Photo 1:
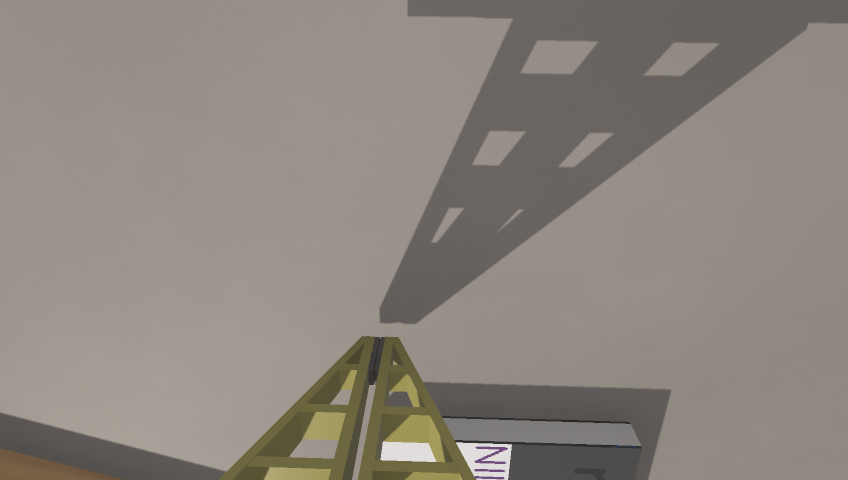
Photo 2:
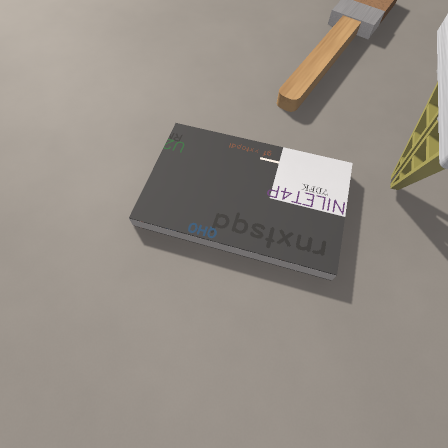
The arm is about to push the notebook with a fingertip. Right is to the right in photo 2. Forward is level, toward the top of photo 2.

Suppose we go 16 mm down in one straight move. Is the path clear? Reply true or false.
false
